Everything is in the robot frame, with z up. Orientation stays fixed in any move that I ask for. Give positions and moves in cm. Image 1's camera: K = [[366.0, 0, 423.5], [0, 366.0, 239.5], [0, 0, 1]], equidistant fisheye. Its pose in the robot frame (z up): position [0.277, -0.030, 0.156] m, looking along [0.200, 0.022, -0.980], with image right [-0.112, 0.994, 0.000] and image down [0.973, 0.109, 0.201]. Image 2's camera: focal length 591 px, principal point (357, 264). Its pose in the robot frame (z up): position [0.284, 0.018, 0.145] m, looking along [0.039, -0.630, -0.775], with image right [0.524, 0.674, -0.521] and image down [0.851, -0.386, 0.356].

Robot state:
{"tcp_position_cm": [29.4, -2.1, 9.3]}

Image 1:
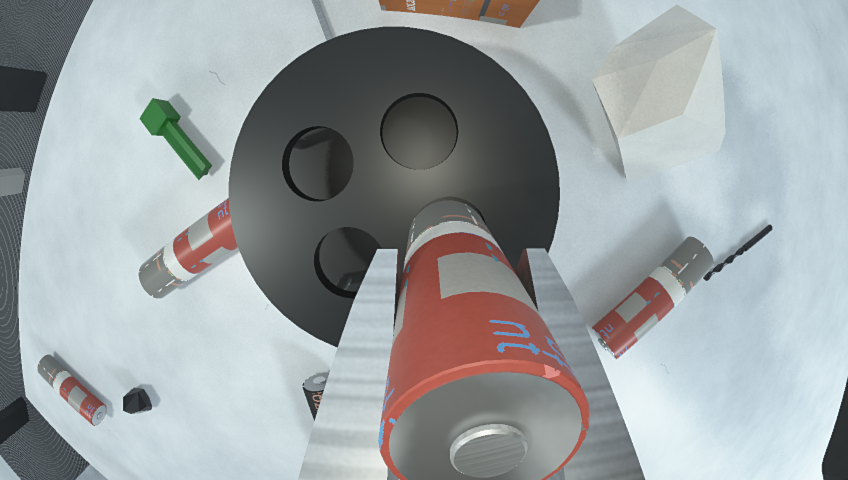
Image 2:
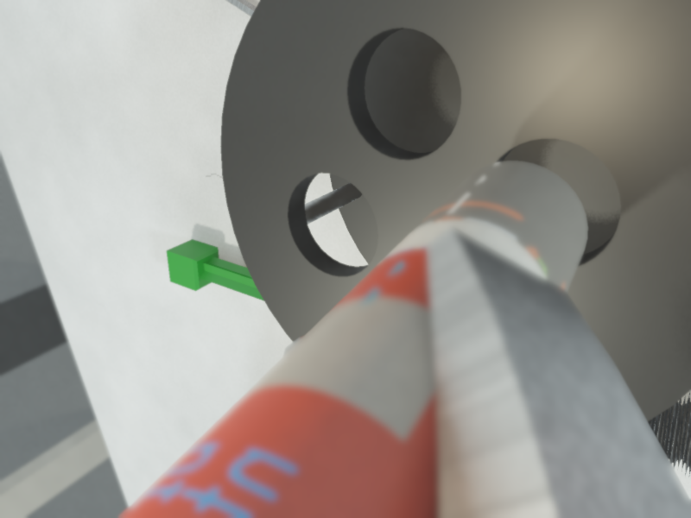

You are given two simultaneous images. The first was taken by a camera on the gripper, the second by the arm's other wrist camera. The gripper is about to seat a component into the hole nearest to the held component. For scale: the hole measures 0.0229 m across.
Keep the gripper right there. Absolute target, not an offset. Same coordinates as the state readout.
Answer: [29.4, -2.1, 9.3]
